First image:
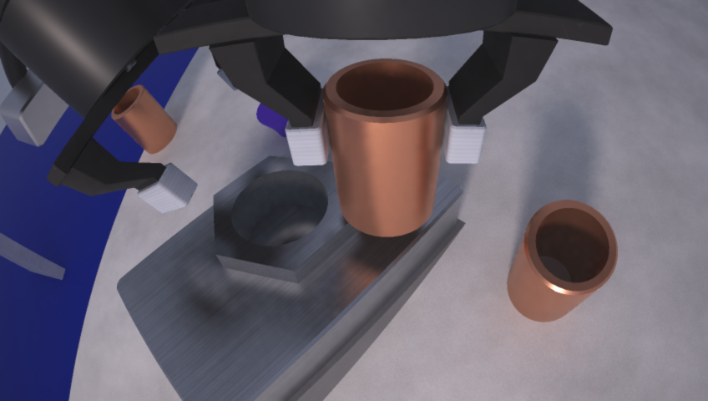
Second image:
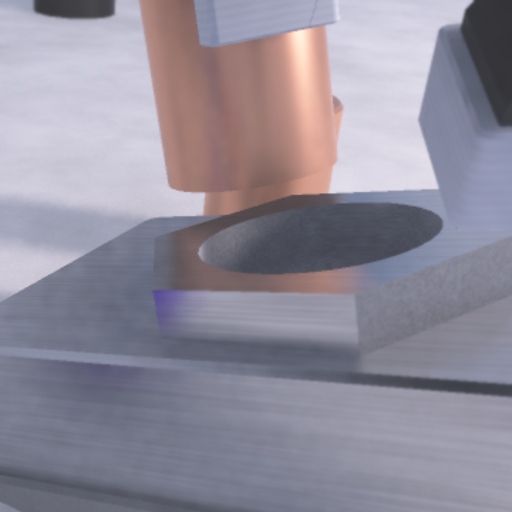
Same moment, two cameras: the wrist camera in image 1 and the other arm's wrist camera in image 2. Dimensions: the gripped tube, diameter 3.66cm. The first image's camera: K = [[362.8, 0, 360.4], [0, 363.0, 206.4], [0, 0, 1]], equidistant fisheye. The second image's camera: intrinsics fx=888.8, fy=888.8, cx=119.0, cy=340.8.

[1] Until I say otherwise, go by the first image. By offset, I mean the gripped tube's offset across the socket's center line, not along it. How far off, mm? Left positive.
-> -42.4 mm
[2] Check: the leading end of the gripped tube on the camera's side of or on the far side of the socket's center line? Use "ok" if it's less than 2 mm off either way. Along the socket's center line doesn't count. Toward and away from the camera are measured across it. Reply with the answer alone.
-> Camera's side
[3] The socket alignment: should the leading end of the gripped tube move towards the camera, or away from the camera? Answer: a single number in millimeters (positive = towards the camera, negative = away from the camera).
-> -11.1
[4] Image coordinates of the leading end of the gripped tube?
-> (386, 198)
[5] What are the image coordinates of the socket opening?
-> (278, 204)
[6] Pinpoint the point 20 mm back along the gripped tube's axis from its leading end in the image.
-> (386, 158)
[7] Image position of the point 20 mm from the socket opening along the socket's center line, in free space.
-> (266, 168)
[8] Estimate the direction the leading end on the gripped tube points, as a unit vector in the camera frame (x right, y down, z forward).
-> [0.06, 0.65, 0.75]
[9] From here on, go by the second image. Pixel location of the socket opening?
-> (316, 234)
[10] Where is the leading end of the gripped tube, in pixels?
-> (251, 170)
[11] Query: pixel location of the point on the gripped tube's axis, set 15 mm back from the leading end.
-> (242, 99)
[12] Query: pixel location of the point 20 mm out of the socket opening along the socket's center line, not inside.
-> (304, 117)
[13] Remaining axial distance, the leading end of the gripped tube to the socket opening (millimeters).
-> 4.4 mm
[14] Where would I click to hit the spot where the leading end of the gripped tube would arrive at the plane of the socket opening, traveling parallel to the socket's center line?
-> (254, 189)
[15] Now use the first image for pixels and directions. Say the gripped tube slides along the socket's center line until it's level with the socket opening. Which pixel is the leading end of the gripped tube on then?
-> (386, 205)
